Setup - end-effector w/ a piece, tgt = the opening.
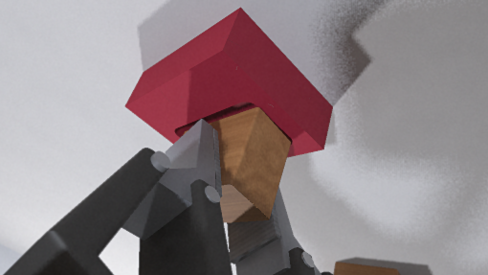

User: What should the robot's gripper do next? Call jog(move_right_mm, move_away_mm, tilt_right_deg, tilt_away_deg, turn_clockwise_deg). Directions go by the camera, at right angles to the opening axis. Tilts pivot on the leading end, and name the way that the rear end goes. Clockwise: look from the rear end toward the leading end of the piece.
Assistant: jog(-1.8, 2.9, 1, 3, -3)
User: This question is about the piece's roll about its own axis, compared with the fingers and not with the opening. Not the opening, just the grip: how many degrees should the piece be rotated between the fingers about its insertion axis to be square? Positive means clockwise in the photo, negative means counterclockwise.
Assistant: -6.3°
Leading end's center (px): (234, 137)
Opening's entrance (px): (228, 136)
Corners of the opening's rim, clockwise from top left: (170, 130), (249, 99), (297, 143), (213, 164)
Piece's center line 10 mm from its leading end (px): (225, 160)
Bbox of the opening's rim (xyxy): [170, 99, 297, 164]
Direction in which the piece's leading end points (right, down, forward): [0.38, -0.78, 0.49]
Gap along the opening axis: 1 mm
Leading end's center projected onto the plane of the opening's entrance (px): (235, 134)
